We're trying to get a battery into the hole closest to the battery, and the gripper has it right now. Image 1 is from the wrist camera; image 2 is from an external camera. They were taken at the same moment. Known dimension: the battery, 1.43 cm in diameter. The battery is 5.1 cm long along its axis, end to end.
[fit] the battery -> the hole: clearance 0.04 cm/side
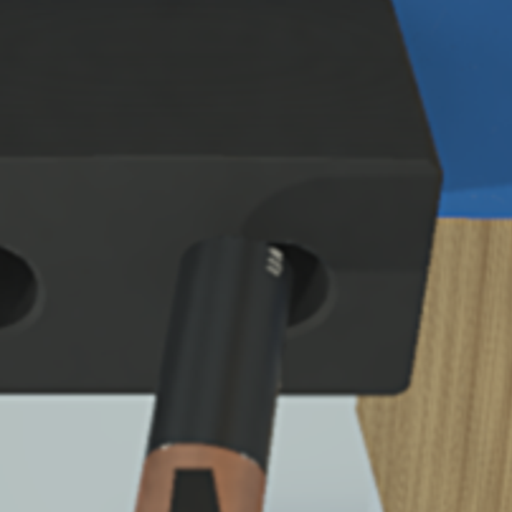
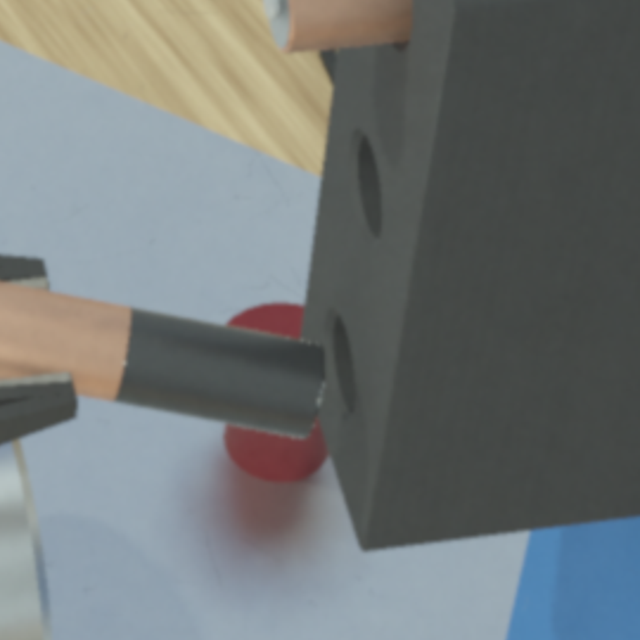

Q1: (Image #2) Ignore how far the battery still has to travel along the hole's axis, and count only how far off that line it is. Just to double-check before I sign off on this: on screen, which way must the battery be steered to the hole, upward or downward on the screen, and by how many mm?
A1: Upward, 3.6 mm

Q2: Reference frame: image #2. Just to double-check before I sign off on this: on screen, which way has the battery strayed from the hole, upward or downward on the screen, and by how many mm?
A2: Downward, 3.6 mm

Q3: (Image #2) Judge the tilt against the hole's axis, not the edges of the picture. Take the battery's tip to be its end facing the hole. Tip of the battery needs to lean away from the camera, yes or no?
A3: Yes

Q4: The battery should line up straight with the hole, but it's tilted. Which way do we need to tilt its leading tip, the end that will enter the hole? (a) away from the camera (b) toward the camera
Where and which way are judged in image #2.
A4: a

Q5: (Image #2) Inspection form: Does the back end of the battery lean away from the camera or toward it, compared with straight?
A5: The back end leans 3° away from the camera.

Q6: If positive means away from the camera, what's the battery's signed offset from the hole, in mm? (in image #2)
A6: -9.9 mm

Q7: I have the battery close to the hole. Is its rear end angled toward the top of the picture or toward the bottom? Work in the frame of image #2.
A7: Top
